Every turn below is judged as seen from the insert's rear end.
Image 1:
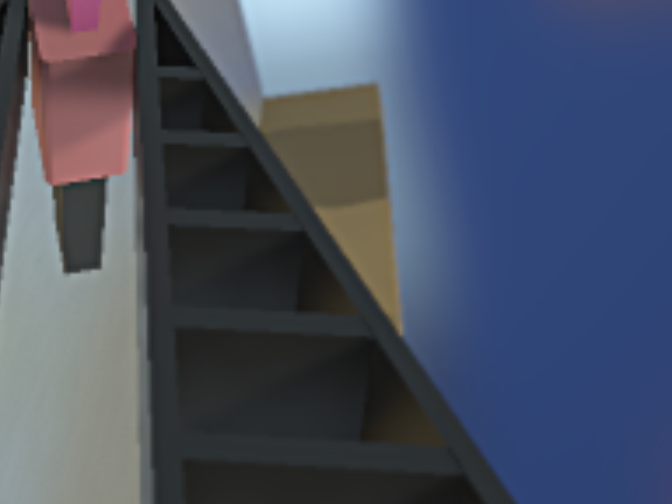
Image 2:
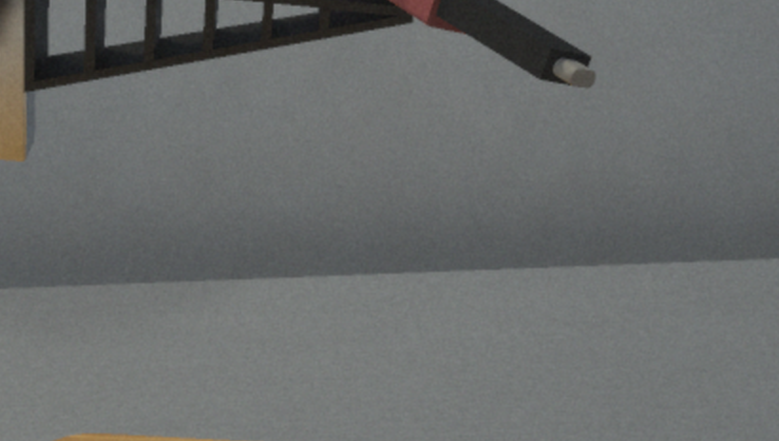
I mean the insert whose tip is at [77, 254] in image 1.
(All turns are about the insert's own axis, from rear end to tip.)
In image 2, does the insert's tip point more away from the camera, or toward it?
toward
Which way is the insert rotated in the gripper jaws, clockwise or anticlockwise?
anticlockwise
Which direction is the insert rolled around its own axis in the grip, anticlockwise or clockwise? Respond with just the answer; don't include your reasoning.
anticlockwise
